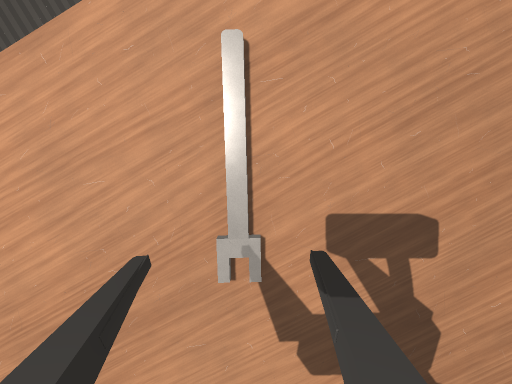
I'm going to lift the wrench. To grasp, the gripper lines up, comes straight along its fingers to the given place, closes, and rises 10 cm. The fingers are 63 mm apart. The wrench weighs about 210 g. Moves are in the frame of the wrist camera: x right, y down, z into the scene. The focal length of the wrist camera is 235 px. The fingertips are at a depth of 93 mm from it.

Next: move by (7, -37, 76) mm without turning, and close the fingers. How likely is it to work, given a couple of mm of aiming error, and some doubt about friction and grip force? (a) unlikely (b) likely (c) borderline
c
